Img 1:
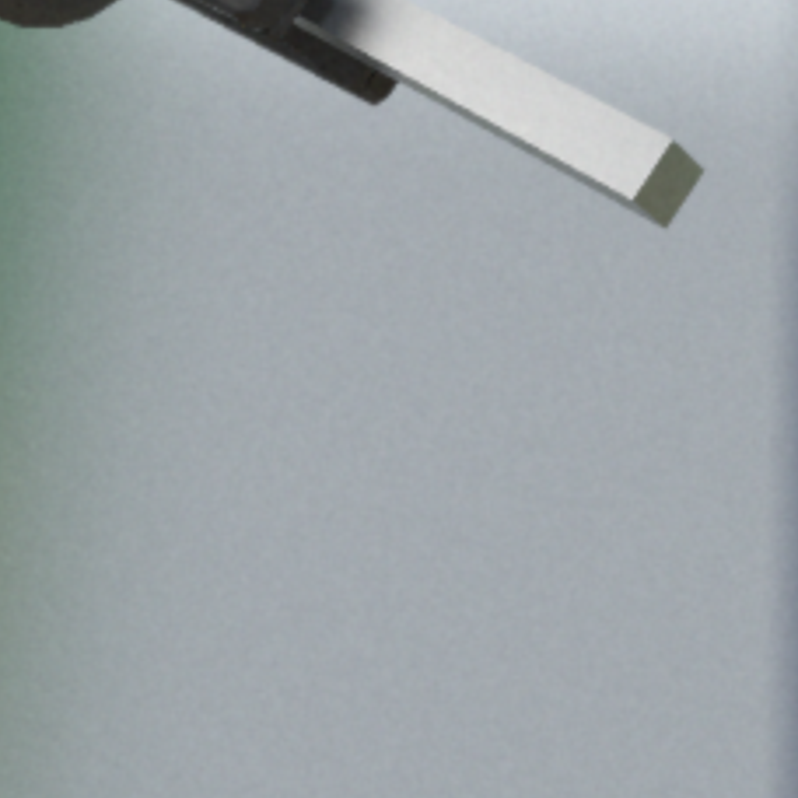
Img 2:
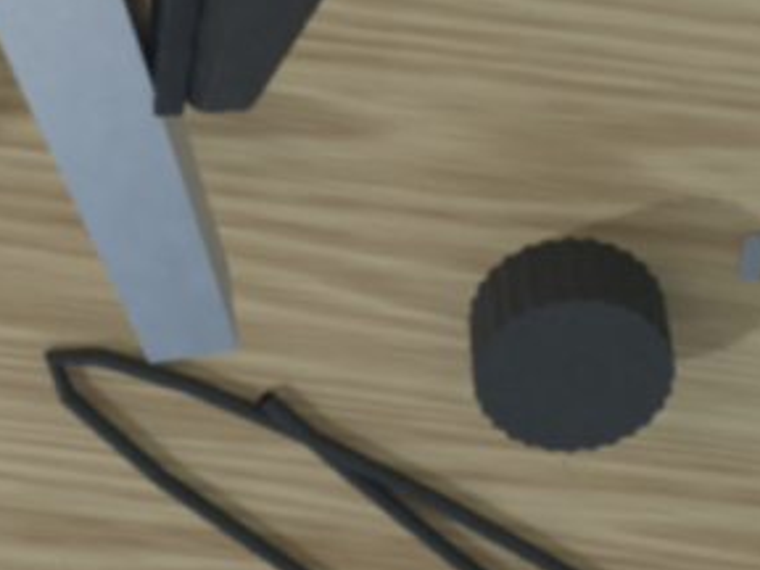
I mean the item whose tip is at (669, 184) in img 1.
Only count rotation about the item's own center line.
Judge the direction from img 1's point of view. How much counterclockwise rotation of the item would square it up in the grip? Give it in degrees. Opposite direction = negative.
5
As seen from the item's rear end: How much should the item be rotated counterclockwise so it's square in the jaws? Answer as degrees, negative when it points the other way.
-5
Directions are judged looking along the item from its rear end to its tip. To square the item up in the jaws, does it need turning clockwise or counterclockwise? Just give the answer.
Clockwise
